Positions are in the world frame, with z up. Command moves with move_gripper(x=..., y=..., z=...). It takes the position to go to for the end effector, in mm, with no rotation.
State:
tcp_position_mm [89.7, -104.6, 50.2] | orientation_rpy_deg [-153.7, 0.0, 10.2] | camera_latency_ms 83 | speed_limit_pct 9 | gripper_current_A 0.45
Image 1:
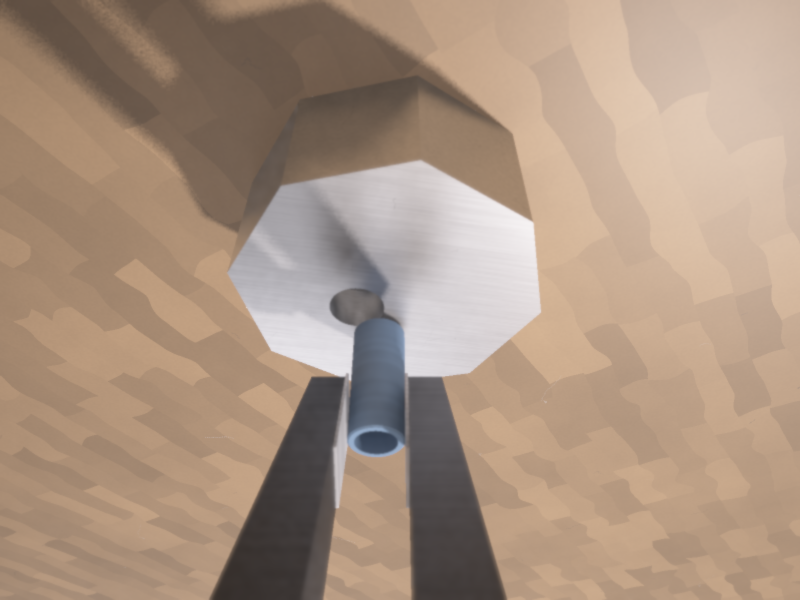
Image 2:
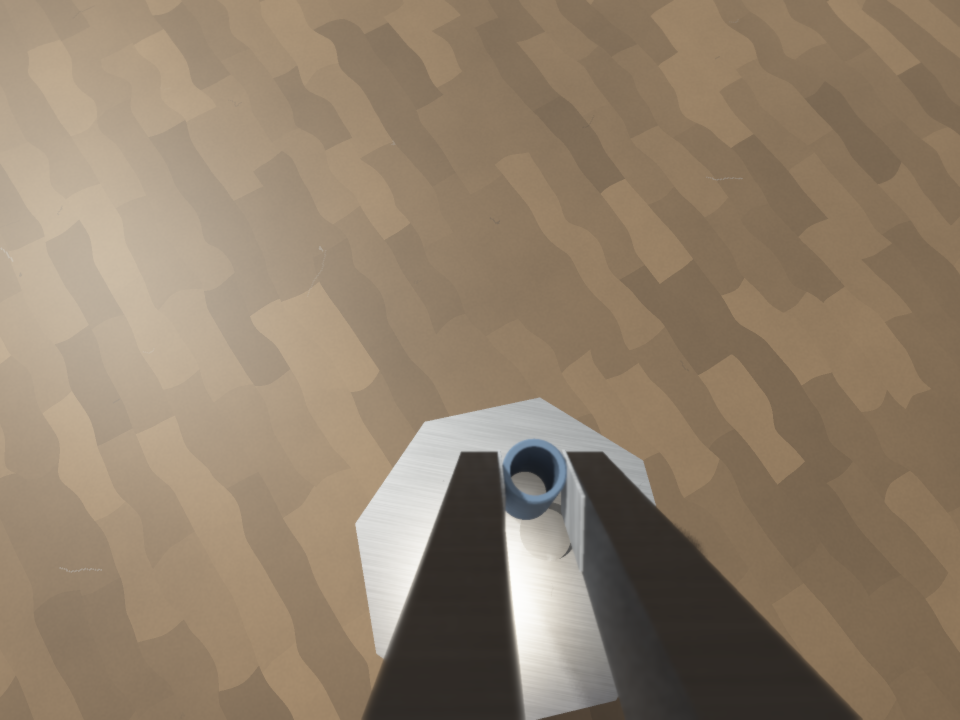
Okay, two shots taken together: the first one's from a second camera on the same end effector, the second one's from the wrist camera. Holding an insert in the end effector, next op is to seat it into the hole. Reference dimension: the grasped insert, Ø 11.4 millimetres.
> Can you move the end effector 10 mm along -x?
move_gripper(x=79.7, y=-104.6, z=50.2)
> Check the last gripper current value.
0.45 A
